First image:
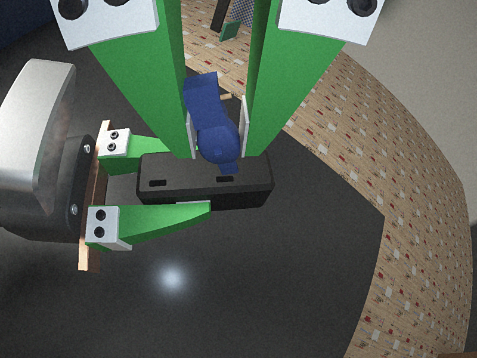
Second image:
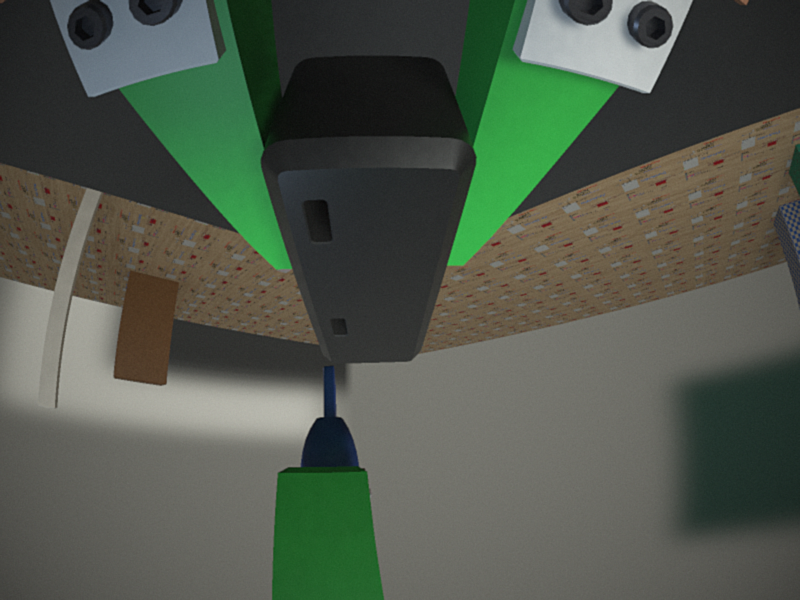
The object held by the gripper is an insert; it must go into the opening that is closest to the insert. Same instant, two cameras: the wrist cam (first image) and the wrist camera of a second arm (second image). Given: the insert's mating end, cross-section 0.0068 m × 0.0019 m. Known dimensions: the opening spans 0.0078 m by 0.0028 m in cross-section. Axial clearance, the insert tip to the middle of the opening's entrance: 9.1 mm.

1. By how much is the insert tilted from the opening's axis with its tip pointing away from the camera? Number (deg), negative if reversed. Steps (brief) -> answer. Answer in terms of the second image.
If it were straight, the insert would be seen about 73° from end-on
It's seen about 57° from end-on
Its rear end leans 73 - 57 = 16° nearer to the camera, so its tip points further from the camera
=> 16

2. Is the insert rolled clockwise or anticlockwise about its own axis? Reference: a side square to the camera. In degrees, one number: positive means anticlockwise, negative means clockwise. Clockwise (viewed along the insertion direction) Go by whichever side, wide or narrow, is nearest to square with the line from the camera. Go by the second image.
4

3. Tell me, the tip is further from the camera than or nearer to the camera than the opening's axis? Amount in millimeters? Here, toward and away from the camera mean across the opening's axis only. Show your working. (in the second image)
The second image: tip at [330, 375], opening at [339, 327]
The first image: tip at [230, 172], opening at [225, 178]
Let g be the gap along the axis, d the offset away from the second image's camera, and s the offset to the right in the second image
s ≈ -1.6 mm
In the second image it looks 8.9 mm out along the axis: 0.91 g + 0.42 d + 0.01 s = 8.9
In the first image it looks 1.7 mm across the axis (right is positive): 0.99 d - 0.11 s = 1.7
Solving: g = 9.1 mm, d = 1.5 mm
=> Further, 1.5 mm
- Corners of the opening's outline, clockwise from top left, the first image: [216, 176], [233, 175], [234, 181], [216, 182]
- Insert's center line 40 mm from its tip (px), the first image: [202, 95]
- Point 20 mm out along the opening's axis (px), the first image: [228, 153]
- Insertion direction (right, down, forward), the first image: [-0.12, 0.46, 0.88]
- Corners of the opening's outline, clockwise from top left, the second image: [329, 319], [344, 318], [347, 335], [334, 336]
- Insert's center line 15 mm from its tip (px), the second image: [331, 450]
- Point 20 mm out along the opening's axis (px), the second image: [339, 432]
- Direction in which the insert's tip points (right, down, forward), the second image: [-0.12, -0.71, 0.69]
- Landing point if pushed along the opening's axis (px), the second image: [330, 331]
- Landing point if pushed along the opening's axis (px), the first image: [228, 182]

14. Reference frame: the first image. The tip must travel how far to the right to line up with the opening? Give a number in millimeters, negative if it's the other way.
-1.8

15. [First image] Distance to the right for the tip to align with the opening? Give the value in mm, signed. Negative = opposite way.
-1.8

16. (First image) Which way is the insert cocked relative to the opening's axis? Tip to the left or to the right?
Right

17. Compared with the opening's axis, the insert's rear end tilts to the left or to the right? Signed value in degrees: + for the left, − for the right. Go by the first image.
15
